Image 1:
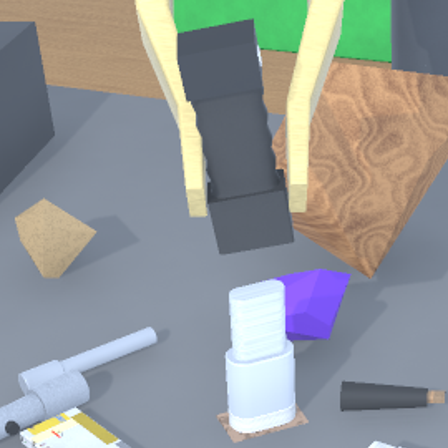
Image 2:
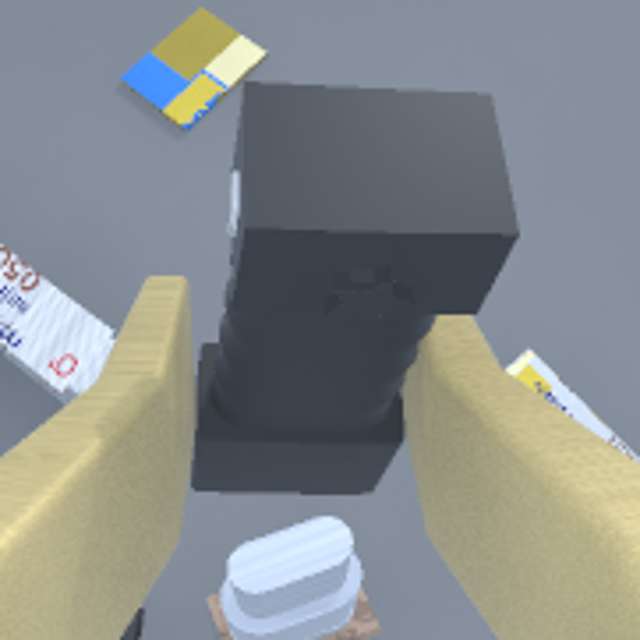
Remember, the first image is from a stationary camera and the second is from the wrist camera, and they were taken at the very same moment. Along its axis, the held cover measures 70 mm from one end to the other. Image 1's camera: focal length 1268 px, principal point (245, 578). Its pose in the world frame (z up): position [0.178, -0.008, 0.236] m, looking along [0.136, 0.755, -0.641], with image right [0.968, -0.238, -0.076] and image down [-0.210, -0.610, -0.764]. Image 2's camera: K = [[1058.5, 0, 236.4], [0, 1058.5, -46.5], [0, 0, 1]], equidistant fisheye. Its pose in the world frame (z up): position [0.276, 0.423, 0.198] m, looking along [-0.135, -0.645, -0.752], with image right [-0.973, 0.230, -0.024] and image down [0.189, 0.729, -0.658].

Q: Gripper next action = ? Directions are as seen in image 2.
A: Tilt the held cover's rear end 7.9 degrees left and 2.7 degrees down in the image, pivoting on its leading end. Twist it 20.0 degrees counterclockwise, as seen from its rear end. Shift the held cover 1 mm right and 10 mm down in the image. Then slide it straight on.
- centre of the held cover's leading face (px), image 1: (256, 238)
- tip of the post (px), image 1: (256, 290)
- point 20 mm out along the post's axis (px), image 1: (254, 239)
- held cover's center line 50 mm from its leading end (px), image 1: (227, 99)
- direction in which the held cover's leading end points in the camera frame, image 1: [0.18, 0.67, 0.72]
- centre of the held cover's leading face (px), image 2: (282, 449)
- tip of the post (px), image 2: (290, 554)
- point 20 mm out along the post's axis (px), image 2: (289, 524)
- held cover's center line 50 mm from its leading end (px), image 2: (341, 272)
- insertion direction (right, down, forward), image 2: [0.05, 0.71, 0.70]
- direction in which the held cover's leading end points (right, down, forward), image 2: [-0.09, 0.74, 0.66]
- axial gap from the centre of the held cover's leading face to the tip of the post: 26 mm
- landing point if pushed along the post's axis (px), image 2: (284, 499)
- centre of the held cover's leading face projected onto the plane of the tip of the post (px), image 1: (259, 304)

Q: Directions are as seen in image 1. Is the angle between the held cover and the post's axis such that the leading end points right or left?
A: right

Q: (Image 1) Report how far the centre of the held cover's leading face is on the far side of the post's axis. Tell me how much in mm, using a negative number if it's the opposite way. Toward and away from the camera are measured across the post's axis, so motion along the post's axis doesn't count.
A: -10

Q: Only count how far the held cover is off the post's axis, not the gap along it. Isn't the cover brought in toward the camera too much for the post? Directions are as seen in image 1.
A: Yes

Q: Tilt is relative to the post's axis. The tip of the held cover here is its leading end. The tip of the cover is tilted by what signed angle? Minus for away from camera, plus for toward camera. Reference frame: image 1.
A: -2.7°

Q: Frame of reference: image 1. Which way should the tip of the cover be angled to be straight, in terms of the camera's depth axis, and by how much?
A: Toward the camera, 2.7°
